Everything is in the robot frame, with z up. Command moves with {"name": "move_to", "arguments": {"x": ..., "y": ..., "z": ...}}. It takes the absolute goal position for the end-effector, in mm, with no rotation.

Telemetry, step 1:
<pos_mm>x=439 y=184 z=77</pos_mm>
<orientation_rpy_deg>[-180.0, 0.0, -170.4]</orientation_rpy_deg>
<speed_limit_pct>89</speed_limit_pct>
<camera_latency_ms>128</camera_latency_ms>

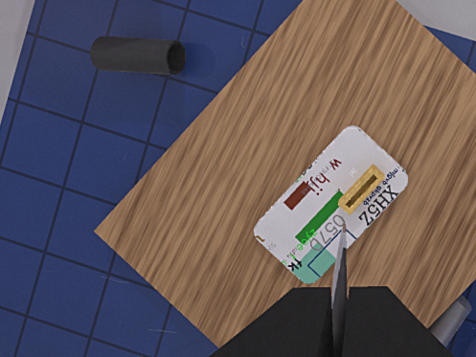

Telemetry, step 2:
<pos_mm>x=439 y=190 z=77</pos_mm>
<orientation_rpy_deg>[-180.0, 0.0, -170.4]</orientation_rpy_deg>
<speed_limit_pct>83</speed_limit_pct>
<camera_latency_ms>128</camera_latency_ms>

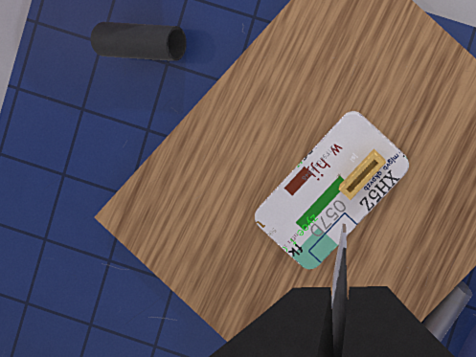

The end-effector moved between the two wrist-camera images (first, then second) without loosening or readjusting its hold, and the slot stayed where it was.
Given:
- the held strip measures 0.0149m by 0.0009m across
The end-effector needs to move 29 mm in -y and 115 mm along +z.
{"name": "move_to", "arguments": {"x": 439, "y": 161, "z": 192}}
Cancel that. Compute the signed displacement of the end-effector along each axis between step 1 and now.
x=0 y=6 z=0
